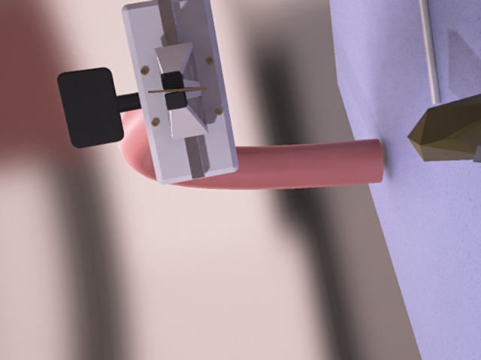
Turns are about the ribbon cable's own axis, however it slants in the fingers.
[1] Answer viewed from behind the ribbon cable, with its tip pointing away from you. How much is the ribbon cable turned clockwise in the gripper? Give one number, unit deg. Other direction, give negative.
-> -6

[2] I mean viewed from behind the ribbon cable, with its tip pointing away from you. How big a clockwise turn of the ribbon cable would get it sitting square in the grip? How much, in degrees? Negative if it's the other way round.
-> 6

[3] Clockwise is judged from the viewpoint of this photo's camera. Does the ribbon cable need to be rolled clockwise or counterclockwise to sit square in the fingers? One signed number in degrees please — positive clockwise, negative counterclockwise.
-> -6

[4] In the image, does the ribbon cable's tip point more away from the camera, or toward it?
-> toward

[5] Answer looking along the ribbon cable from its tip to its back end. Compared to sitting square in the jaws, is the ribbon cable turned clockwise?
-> yes
